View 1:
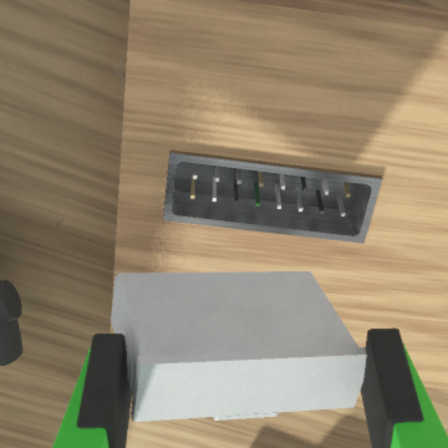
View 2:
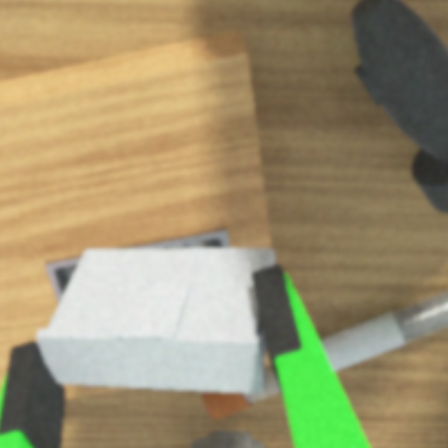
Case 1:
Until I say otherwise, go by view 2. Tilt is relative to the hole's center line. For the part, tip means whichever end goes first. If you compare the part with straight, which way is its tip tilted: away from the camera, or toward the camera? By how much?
Toward the camera, 3 degrees

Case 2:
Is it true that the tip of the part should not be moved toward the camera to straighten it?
Yes

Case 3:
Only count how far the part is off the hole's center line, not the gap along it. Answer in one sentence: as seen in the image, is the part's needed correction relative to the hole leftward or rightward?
Its needed correction is leftward.

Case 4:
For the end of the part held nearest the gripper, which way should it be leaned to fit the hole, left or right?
right

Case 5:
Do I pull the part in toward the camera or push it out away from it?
Push it out away from the camera, 12.5 mm.

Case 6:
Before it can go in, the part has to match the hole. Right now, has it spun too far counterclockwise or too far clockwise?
clockwise

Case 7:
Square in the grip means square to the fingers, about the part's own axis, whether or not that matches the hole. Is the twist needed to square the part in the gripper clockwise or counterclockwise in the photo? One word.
counterclockwise

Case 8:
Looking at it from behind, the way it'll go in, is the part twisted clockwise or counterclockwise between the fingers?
clockwise

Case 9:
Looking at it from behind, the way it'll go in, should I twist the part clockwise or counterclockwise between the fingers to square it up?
counterclockwise
